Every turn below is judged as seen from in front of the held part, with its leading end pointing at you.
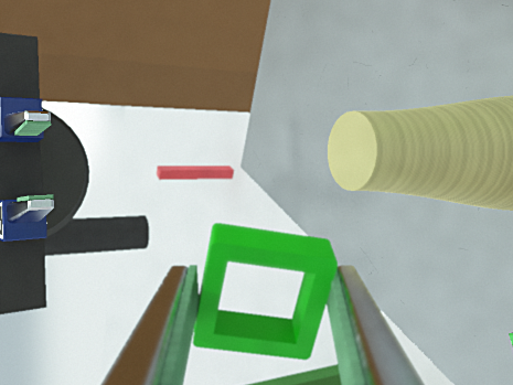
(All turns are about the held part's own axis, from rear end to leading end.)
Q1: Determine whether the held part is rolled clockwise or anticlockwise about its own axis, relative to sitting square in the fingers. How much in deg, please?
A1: Anticlockwise, 11°
